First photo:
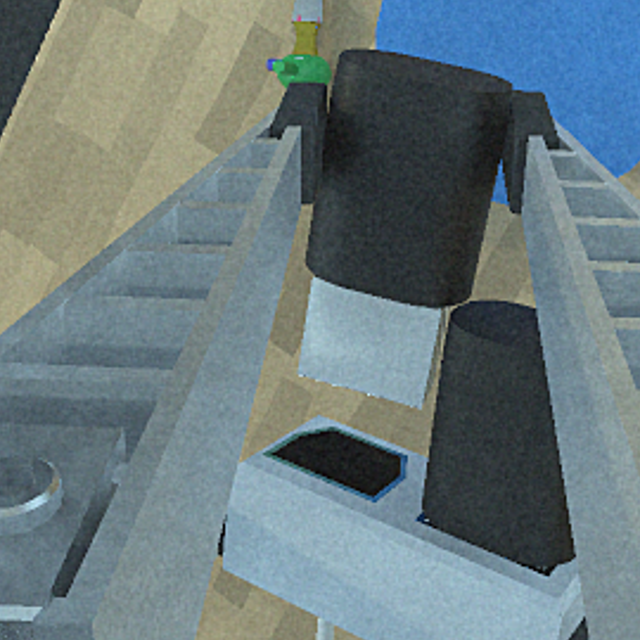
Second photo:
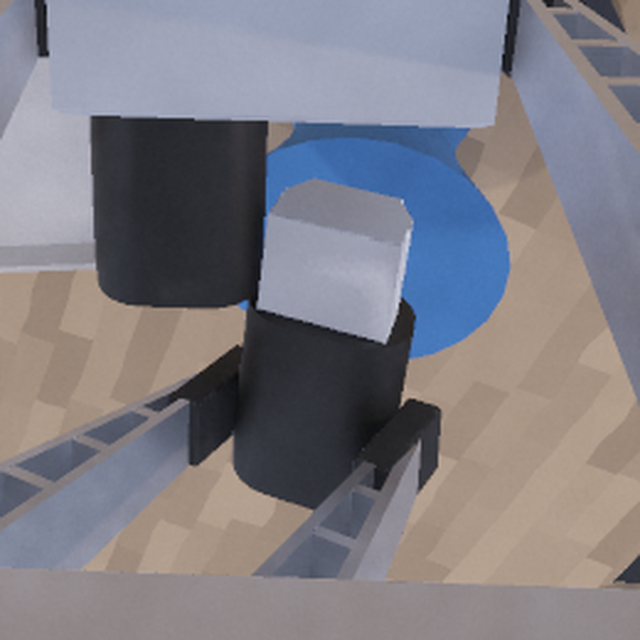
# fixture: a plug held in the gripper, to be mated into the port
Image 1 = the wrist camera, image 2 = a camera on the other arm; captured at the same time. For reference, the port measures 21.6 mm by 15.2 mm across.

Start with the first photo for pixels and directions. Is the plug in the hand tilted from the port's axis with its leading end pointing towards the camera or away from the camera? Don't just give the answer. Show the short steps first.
If it were straight, the plug would be seen about 65° from end-on
It's seen about 63° from end-on
Its back end leans 65 - 63 = 2° towards the camera, so its leading end points away from the camera
Answer: Away

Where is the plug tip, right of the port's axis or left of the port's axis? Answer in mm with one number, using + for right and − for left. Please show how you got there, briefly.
Leading end at (370, 373), port at (344, 458)
Gap along the axis ≈ 19.5 mm
Pushed straight in, it lands at (358, 473)
Its miss has a component of 16.1 px right
Scale that way ≈ 5.62 px/mm
Offset = 16.1 / 5.62 = 2.9 mm
Answer: +2.9

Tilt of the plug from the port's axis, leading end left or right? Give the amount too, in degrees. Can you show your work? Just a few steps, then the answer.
Leading end at (370, 373)
50 mm back along its center line: (423, 87)
If it were straight, that would be at (405, 81)
The difference has a component of 18.8 px right
At about 6.45 px/mm, that's 18.8 / 6.45 = 2.9 mm
Its back end leans asin(2.9 / 50) = 3° that way, so its leading end points left
Answer: 3° left

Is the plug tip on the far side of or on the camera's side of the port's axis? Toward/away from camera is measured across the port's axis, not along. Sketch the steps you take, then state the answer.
The first photo: leading end at (370, 373), port at (344, 458)
The second photo: leading end at (346, 207), port at (383, 89)
Let g be the gap along the axis, d the offset away from the first photo's camera, and s the offset to the right in the first photo
s ≈ 2.9 mm
In the first photo it looks 14.6 mm out along the axis: 0.87 g + 0.49 d = 14.6
In the second photo it looks 19.2 mm out along the axis: 0.92 g - 0.36 d - 0.15 s = 19.2
Solving: g = 19.5 mm, d = -4.8 mm
Answer: Camera's side

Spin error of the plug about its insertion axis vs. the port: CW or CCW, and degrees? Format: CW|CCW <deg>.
CCW 17

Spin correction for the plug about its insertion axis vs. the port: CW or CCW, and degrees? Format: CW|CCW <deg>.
CW 17
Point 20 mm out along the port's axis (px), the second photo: (374, 203)
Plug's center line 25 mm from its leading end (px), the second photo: (327, 338)
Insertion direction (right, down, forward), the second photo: [0.03, -0.92, -0.38]
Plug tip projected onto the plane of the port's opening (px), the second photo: (353, 95)
